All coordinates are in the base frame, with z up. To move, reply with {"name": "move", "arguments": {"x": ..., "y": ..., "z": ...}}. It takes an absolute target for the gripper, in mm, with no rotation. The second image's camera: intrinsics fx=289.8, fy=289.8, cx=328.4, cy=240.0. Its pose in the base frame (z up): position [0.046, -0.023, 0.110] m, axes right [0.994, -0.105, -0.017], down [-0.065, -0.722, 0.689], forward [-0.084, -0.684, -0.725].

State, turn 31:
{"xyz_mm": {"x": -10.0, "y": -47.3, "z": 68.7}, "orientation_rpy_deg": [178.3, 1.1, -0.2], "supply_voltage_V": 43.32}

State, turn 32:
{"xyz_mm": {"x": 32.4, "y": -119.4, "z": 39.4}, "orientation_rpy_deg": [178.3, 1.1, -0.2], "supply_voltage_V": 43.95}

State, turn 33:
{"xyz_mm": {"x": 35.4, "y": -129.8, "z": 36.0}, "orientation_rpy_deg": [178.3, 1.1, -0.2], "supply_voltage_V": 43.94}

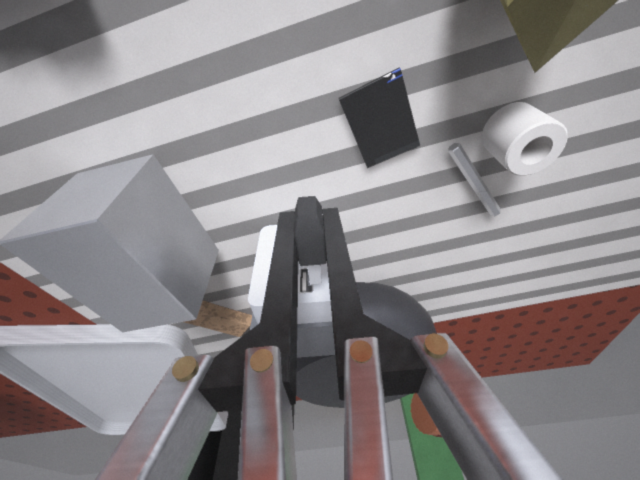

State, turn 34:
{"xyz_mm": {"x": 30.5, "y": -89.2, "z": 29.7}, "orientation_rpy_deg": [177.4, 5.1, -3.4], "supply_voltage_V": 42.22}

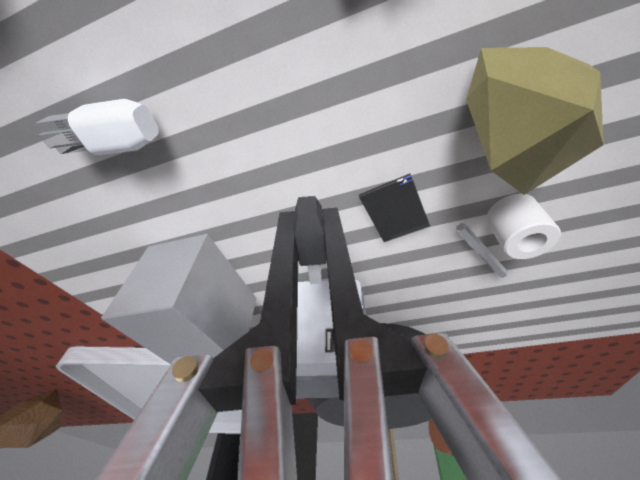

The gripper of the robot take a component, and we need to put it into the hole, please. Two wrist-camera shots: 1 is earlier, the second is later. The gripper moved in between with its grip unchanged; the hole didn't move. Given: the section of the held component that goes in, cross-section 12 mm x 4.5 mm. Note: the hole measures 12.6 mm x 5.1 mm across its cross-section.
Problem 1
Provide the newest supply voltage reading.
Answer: 42.22 V
